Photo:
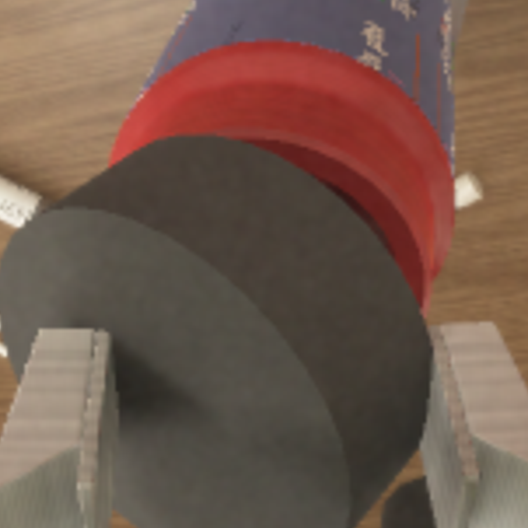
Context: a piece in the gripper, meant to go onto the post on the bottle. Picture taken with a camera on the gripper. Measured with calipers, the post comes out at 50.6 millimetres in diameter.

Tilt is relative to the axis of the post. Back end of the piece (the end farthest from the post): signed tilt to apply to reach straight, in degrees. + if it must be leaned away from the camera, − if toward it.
-7°

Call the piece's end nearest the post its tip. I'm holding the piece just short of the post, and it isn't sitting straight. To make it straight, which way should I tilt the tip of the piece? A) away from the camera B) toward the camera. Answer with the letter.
A

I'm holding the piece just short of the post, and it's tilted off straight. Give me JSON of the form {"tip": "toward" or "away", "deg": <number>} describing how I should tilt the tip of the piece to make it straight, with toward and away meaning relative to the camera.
{"tip": "away", "deg": 7}

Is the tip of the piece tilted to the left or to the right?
The tip is tilted to the right.

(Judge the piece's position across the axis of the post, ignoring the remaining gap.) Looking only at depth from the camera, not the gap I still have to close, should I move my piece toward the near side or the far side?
Toward the far side.
